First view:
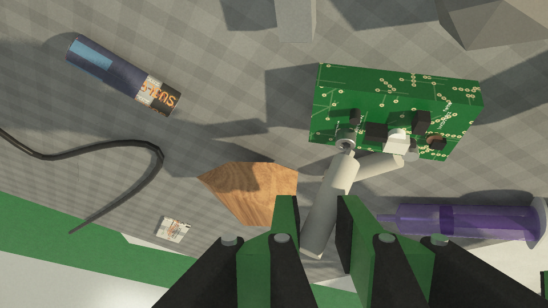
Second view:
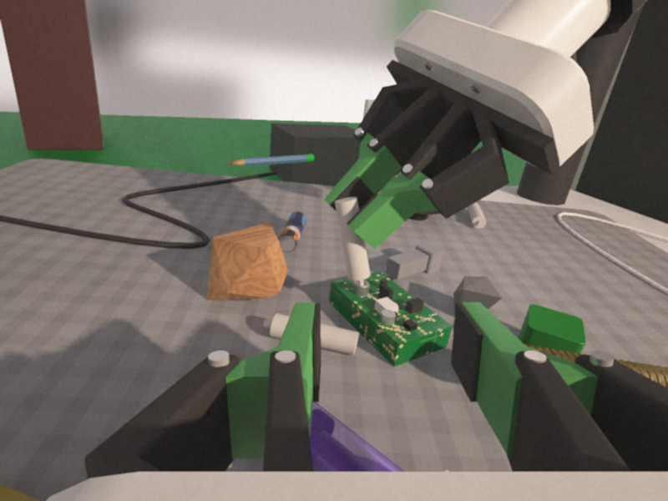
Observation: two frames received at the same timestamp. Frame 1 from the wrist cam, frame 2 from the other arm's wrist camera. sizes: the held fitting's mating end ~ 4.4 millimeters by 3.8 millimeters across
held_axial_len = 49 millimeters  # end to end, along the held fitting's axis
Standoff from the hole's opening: 1 mm

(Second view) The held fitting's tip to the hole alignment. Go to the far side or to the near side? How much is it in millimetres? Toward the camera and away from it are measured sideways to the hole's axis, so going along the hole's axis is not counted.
4 mm to the far side

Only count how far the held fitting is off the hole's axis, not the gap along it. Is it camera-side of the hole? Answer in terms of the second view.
Yes.
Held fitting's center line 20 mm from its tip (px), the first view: [334, 189]
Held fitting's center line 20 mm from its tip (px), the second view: [354, 251]

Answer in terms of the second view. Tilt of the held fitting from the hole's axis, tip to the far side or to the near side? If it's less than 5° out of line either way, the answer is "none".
Near side
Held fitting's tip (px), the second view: [360, 285]
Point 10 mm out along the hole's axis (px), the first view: [343, 164]
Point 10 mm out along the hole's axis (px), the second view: [363, 267]
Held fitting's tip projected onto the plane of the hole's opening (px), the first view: [351, 150]
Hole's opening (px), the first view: [345, 145]
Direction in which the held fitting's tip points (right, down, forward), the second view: [0.18, 0.94, 0.29]
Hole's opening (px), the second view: [361, 282]
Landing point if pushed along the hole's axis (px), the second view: [360, 286]

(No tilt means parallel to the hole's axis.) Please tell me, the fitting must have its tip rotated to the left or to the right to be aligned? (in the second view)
To the left.

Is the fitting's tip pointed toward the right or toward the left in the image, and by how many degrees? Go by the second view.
Toward the right, 17.2°

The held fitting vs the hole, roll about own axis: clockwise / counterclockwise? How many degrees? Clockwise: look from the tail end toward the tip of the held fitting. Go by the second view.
Can't tell exactly from this view: probably between 6.0° clockwise and 23.0° counterclockwise. A closer look or another angle would help.
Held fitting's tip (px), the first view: [350, 151]

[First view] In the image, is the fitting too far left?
No

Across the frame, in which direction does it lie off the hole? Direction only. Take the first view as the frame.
right
